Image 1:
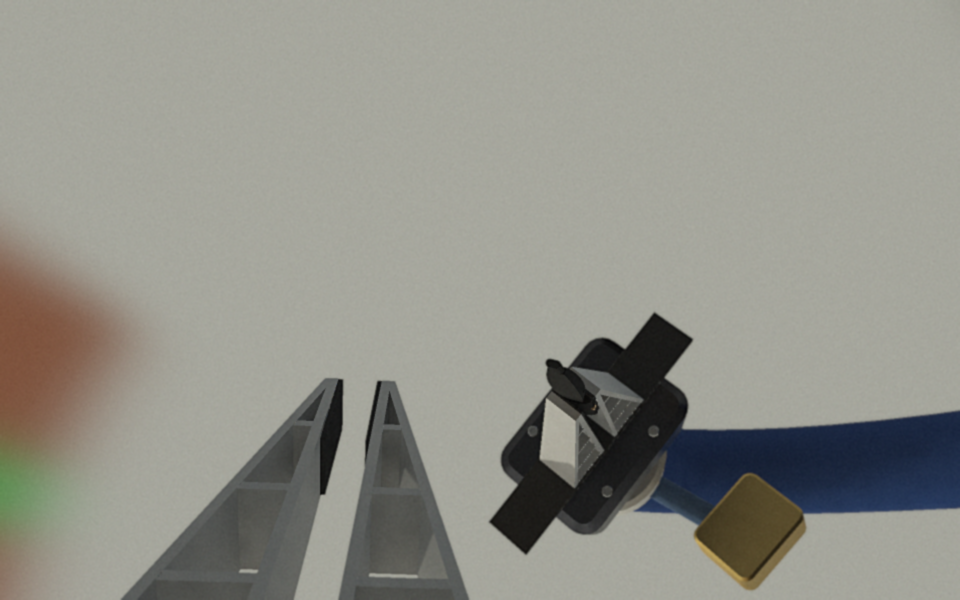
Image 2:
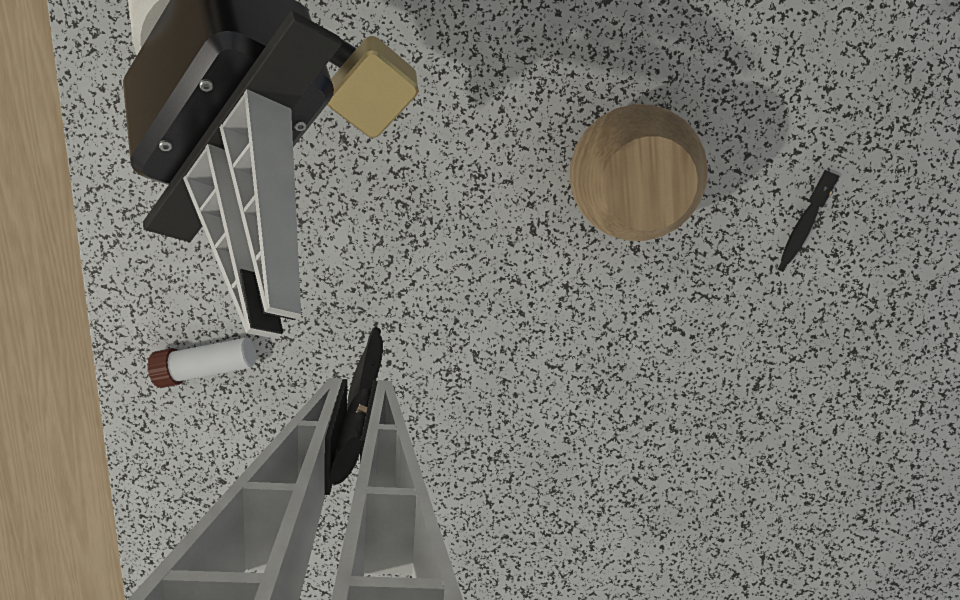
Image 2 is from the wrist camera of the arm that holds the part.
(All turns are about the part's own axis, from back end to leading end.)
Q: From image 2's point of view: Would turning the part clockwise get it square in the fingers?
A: No

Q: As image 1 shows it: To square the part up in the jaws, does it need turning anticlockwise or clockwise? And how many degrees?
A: Clockwise, 23°

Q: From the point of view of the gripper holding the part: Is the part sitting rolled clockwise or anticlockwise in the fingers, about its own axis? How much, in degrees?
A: Clockwise, 23°

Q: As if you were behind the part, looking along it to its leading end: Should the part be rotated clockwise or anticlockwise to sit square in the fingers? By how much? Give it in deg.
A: Anticlockwise, 23°
